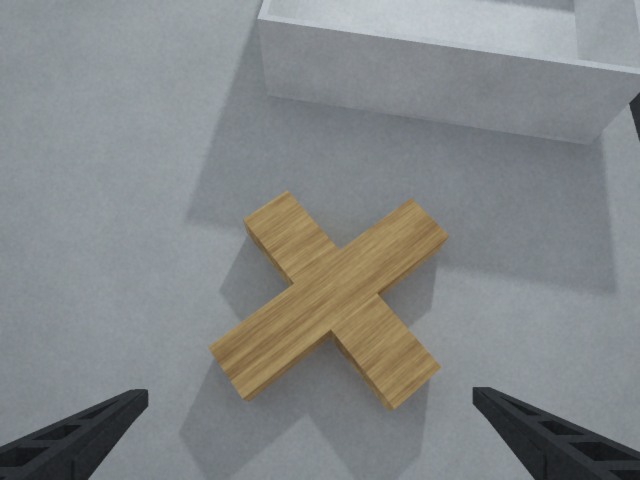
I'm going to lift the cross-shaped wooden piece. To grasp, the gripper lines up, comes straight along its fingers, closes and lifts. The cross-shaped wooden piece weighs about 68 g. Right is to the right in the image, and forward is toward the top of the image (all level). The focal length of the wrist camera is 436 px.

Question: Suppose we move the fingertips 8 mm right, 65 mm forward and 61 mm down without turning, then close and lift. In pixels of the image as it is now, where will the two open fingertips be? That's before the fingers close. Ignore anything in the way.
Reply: [228, 268] and [429, 268]

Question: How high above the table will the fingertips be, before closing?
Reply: 15 mm

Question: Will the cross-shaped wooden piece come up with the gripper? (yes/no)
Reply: yes
